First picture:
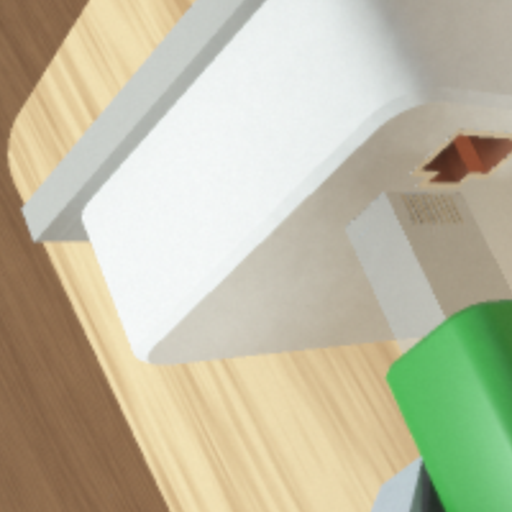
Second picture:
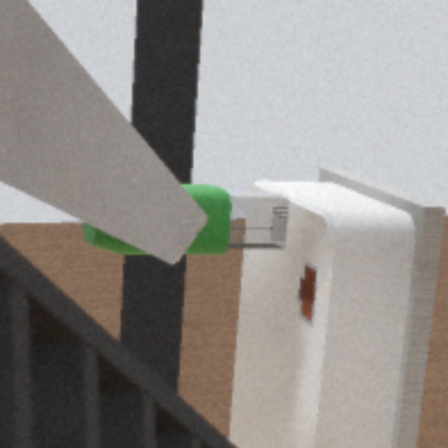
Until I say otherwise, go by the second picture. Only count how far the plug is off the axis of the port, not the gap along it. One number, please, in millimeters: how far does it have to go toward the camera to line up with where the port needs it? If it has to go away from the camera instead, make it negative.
-3.7 mm
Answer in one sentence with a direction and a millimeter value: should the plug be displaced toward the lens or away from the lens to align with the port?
It should be displaced 3.7 mm away from the lens.
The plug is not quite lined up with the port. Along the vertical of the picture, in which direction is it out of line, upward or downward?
Upward
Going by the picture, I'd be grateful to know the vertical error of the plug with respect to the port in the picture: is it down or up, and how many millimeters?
Up, 16.4 mm
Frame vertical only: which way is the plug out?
Toward the top
